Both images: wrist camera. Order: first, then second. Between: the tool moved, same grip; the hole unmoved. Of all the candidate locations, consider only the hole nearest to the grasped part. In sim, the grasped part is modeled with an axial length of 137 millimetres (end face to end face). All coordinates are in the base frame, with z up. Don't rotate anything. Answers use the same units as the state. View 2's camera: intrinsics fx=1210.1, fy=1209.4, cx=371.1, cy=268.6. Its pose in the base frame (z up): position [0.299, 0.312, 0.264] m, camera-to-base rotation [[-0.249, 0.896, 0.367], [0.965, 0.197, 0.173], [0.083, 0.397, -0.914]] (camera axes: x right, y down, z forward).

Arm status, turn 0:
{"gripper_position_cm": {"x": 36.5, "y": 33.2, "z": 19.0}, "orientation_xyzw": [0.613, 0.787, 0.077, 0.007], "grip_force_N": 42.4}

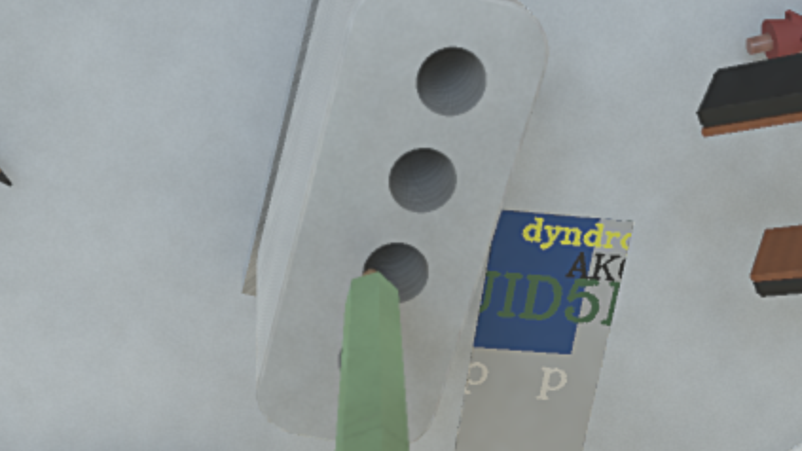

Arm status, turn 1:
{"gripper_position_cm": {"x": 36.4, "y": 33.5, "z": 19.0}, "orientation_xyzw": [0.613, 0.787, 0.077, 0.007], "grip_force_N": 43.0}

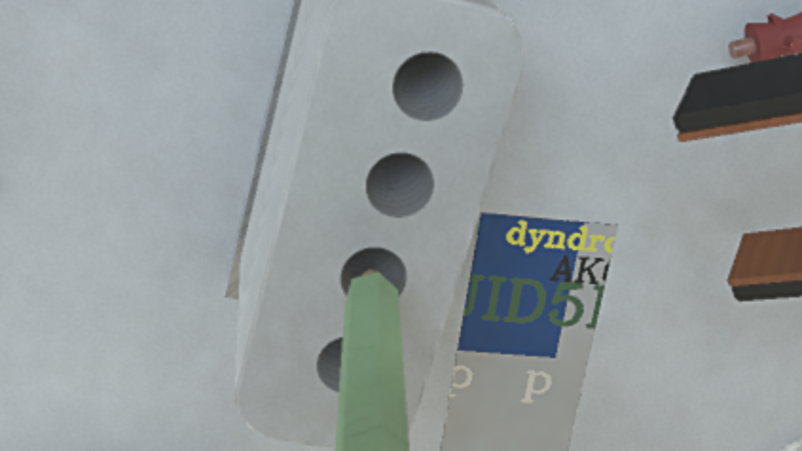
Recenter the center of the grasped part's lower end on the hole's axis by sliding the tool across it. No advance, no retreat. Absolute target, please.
{"x": 36.5, "y": 33.6, "z": 19.0}
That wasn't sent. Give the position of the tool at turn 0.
{"x": 36.5, "y": 33.2, "z": 19.0}
